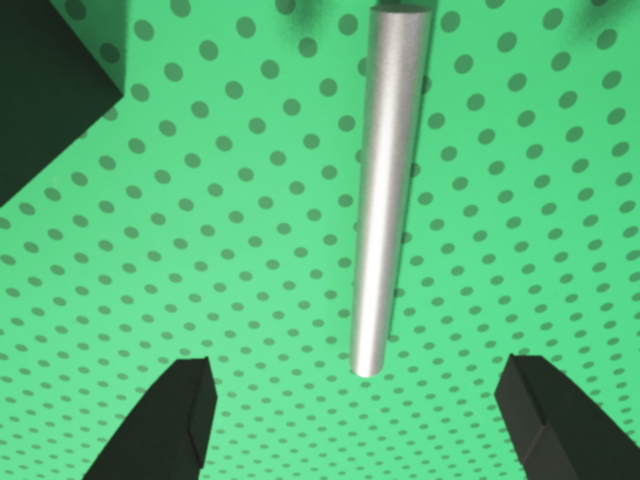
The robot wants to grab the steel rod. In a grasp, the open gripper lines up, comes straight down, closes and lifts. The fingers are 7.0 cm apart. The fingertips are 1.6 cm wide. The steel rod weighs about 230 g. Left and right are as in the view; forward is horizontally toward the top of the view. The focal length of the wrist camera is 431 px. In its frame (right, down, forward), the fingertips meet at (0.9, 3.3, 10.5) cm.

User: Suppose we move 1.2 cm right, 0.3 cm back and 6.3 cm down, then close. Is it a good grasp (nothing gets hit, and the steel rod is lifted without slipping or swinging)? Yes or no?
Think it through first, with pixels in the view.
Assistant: Open fingertips: (280, 237) and (471, 235)
Their height above the table: 0.7 cm
Way in: clear.
The fingers overlap it by 0.9 cm from their tips.
Width at the pads: 1.5 cm
Once gripped, the pads press on it head-on.
Weight: about 230 g
Center of mass: (378, 233), 0.2 cm horizontally from the middle of where it's gripped
The pads can hold that.
Answer: Yes

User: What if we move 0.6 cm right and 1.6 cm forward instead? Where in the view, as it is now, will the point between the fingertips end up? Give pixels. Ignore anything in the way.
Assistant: (389, 331)

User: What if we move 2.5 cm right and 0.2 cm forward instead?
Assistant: (460, 370)

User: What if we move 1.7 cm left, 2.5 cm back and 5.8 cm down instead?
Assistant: (297, 290)

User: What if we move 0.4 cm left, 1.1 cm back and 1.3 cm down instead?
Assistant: (337, 360)

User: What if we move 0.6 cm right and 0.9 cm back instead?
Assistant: (380, 397)

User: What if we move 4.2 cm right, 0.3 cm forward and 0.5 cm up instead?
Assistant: (541, 385)

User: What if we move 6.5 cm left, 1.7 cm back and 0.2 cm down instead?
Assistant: (113, 409)

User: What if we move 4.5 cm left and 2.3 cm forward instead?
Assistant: (148, 310)
